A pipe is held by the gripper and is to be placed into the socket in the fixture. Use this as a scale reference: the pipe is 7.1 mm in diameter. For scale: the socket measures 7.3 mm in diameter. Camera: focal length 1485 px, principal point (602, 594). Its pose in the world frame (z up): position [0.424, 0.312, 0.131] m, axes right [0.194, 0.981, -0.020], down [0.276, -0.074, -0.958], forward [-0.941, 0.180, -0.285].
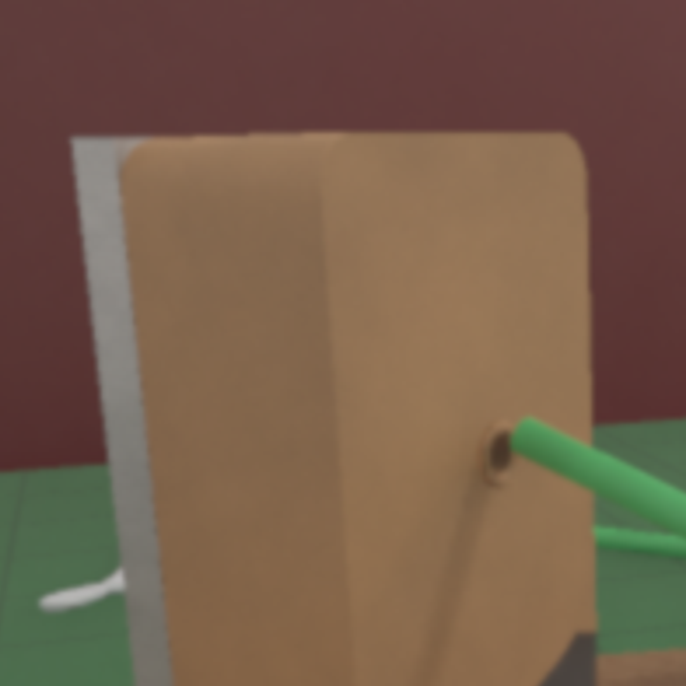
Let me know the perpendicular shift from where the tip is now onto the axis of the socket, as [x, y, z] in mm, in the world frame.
[0.5, -0.5, -3.9]
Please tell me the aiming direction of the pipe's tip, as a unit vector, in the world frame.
[-0.65, -0.69, 0.32]
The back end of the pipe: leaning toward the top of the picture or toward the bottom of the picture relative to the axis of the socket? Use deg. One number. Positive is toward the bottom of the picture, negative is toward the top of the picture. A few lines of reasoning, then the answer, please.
Tip at (522, 435)
30 mm back along its center line: (657, 502)
If it were straight, that would be at (664, 449)
The difference has a component of 54.1 px toward the bottom of the picture
At about 5.77 px/mm, that's 54.1 / 5.77 = 9.4 mm
Its back end leans asin(9.4 / 30) = 18° that way, so its tip points toward the top of the picture
So: 18
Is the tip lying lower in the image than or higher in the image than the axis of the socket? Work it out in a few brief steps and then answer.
Tip at (522, 435), socket at (503, 455)
Gap along the axis ≈ 3.9 mm
Pushed straight in, it lands at (505, 433)
Its miss has a component of 21.7 px toward the top of the picture
Scale that way ≈ 5.44 px/mm
Offset = 21.7 / 5.44 = 4.0 mm
So: Higher
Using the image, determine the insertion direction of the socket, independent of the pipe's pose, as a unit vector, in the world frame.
[-0.68, -0.73, 0.00]
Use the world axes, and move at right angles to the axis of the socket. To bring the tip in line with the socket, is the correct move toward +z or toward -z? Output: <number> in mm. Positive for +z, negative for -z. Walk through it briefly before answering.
Move toward the bottom of the picture ≈ 4.0 mm, along [0.17, -0.16, -0.97]
Move further from the camera ≈ 0.2 mm, along [-0.71, 0.67, -0.23]
z: 4.0 × -0.97 + 0.2 × -0.23 = -3.9 mm
So: -3.9
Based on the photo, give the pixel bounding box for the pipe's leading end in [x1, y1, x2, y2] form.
[510, 417, 534, 452]
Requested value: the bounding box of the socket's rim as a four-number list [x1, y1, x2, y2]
[492, 435, 515, 474]
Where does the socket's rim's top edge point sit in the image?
(505, 435)
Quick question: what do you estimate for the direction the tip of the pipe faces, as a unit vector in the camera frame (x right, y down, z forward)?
[-0.81, -0.44, 0.40]
